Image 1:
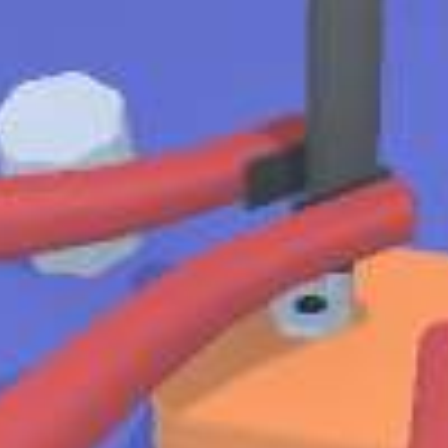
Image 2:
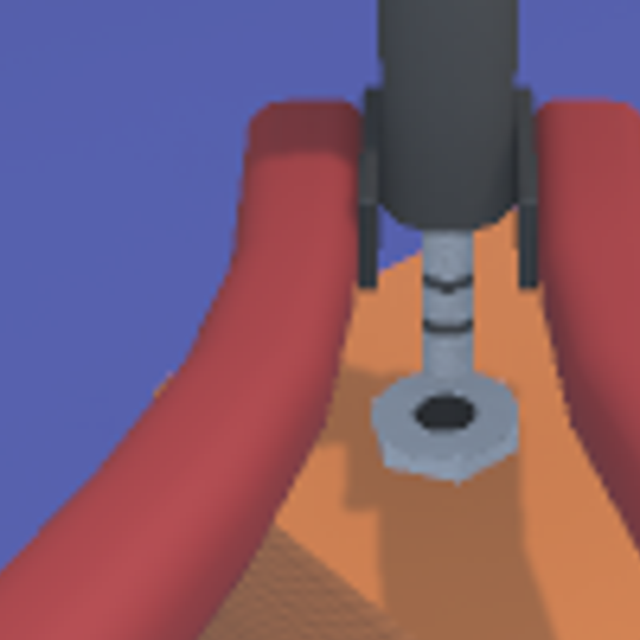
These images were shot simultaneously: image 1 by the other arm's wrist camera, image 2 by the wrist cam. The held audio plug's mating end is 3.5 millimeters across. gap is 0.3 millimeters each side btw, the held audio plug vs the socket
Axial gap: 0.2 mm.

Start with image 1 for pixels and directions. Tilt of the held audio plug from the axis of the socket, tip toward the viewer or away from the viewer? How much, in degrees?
Away, 2°
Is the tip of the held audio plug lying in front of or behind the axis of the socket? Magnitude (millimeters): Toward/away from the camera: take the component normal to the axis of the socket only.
Behind, 2.2 mm
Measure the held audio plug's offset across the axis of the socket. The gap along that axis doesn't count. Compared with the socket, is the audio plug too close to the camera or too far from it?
Too far
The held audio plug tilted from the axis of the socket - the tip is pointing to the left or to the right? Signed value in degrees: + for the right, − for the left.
-1
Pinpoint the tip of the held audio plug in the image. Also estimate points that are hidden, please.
(339,293)
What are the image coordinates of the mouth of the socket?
(311,305)
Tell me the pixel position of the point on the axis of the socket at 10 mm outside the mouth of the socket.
(310,237)
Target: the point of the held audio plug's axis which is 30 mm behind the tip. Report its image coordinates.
(344,87)
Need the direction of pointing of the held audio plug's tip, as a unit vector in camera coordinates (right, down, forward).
[-0.07, 0.85, 0.52]
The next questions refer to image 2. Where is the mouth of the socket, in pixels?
(444,413)
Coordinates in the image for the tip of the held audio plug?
(448,373)
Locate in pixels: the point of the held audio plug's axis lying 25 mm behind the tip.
(448,50)
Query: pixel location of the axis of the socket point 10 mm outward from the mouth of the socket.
(439,288)
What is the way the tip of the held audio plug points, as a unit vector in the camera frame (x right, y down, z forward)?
[0.00, 0.90, 0.44]
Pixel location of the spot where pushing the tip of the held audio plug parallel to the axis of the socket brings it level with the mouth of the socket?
(448,375)
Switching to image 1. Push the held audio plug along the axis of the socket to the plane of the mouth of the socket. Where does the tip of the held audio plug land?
(339,294)
